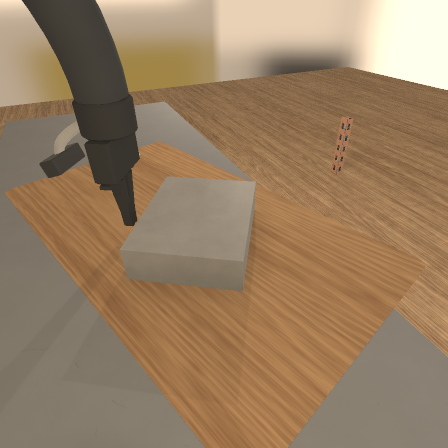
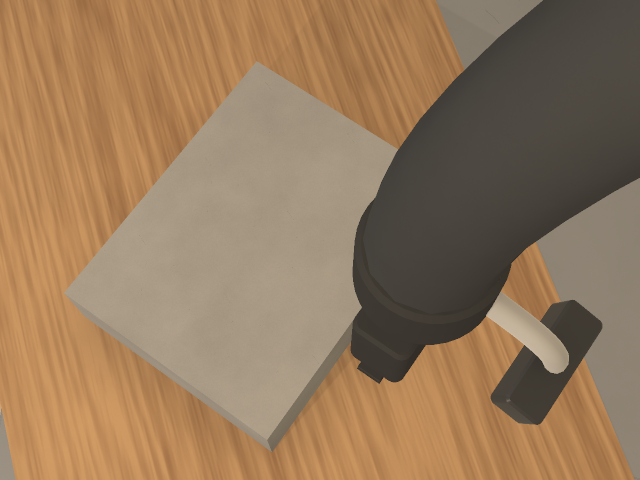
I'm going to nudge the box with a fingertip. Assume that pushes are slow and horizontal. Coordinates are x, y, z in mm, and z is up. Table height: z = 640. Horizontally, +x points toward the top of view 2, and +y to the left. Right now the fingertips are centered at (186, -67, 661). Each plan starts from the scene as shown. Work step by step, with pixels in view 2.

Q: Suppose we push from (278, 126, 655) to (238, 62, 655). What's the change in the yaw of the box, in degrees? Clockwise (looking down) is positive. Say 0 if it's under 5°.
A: Center of mass: (264, 250)
Path: (122, 219) to (211, 274)
Looking along the push, its line passes 30 mm right of the center of mass.
Pushing on the right turns it counterclockwise.
Answer: -11

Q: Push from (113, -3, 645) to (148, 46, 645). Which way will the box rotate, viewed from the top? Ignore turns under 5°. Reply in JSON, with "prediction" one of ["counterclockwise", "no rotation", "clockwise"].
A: Center of mass: (264, 250)
Path: (305, 462) to (231, 408)
Looking along the push, its line passes 96 mm left of the center of mass.
Pushing on the left turns it clockwise.
Answer: {"prediction": "clockwise"}
